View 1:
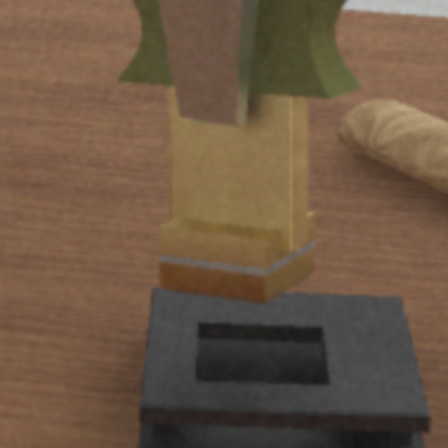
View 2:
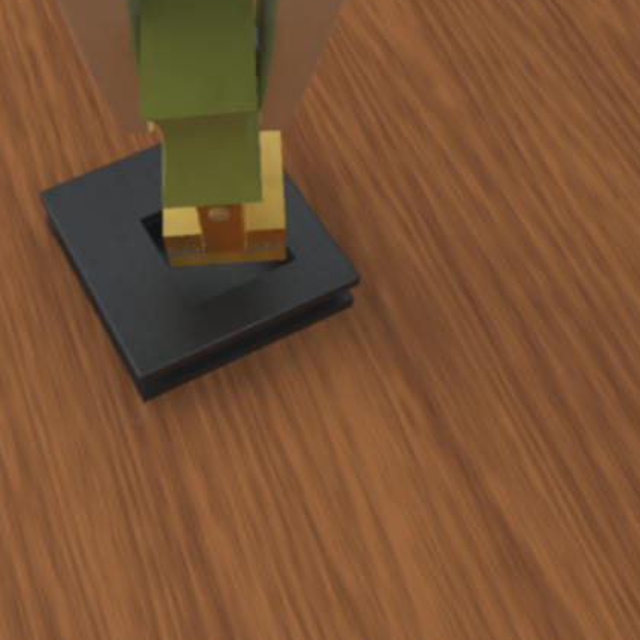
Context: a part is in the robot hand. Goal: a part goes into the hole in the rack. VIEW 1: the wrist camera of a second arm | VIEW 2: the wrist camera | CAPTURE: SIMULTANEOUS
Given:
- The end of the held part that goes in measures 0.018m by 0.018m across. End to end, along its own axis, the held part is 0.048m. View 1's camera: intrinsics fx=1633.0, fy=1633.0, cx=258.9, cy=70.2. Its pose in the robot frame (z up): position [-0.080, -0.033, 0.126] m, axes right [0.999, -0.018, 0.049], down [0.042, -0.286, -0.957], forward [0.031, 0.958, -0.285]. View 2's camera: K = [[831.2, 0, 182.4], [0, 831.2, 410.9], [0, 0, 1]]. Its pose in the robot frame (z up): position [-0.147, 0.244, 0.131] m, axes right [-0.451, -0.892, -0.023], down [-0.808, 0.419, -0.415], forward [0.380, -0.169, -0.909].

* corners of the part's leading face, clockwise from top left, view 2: [174, 174], [277, 166], [282, 259], [174, 266]
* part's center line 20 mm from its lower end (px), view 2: [216, 137]
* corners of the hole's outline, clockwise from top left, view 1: [197, 322], [322, 327], [330, 385], [195, 381]

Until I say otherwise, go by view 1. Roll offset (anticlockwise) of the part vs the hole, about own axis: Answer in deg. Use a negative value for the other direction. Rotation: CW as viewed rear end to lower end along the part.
-26.9
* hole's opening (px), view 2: [216, 239]
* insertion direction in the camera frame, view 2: [0.02, 0.42, 0.91]
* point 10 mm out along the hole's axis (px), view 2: [217, 202]

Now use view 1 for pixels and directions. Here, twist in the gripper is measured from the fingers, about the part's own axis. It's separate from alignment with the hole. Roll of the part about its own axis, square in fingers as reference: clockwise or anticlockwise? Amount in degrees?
anticlockwise, 0.2°
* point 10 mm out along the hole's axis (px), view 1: [264, 294]
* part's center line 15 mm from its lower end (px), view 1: [238, 188]

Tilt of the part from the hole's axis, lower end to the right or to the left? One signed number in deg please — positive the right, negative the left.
2.8
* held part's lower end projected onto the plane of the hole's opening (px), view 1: [234, 350]
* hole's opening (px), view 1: [261, 353]
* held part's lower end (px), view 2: [226, 215]
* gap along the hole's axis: 12 mm

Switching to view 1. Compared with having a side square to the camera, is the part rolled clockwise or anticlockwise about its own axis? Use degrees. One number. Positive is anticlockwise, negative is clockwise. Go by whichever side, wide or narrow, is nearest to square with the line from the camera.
-26.4

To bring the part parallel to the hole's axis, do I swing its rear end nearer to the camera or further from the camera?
nearer

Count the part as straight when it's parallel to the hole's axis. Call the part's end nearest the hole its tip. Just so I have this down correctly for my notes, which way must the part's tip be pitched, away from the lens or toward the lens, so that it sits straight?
Away
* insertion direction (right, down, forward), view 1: [-0.05, 0.96, 0.28]
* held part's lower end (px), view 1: [238, 282]
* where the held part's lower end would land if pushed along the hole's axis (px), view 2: [225, 258]

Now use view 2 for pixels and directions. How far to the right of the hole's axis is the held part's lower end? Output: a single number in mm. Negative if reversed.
2
